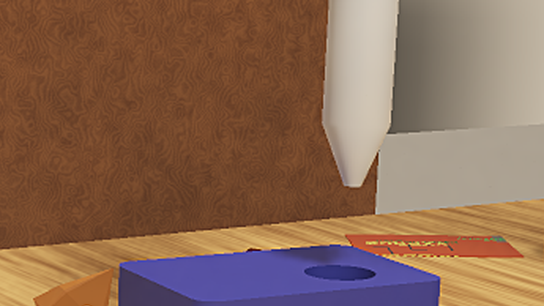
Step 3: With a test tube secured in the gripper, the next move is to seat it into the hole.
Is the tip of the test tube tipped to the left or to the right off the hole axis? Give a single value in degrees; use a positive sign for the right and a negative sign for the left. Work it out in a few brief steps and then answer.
Tip at [352, 185]
50 mm back along its center line: [361, 34]
If it were straight, that would be at [360, 34]
The difference has a component of 1.3 px to the right
At about 3.05 px/mm, that's 1.3 / 3.05 = 0.4 mm
Its tail end leans asin(0.4 / 50) = 0° that way
So: 0
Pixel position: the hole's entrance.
[340, 272]
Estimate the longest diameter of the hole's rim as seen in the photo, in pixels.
72 px
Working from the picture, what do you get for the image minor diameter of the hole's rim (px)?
15 px
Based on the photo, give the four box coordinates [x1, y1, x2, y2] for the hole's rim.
[304, 265, 375, 280]
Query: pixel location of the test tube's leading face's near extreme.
[352, 186]
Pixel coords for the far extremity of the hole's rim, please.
[340, 265]
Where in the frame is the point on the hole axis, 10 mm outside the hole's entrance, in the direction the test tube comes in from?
[341, 244]
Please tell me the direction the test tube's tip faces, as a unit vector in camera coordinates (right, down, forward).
[-0.04, 0.97, 0.24]
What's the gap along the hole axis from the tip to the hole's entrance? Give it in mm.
30.6 mm
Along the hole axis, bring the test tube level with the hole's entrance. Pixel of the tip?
[347, 275]
